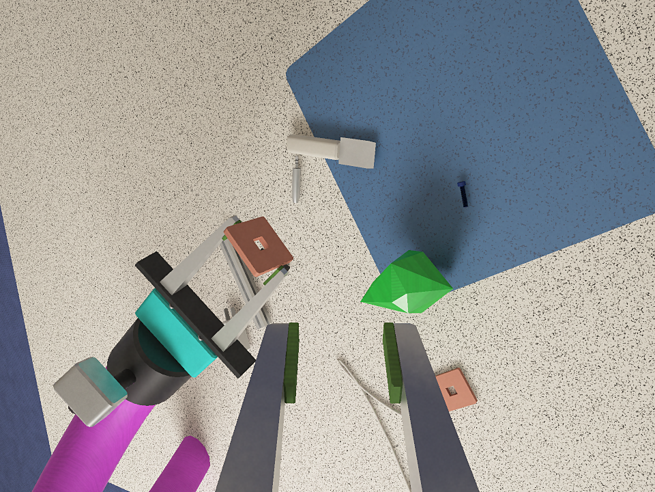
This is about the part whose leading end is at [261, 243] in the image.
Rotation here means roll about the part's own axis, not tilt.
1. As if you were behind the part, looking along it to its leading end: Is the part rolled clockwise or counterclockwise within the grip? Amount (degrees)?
Counterclockwise, 11°
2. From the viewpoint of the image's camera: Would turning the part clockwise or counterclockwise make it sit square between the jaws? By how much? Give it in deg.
Counterclockwise, 11°
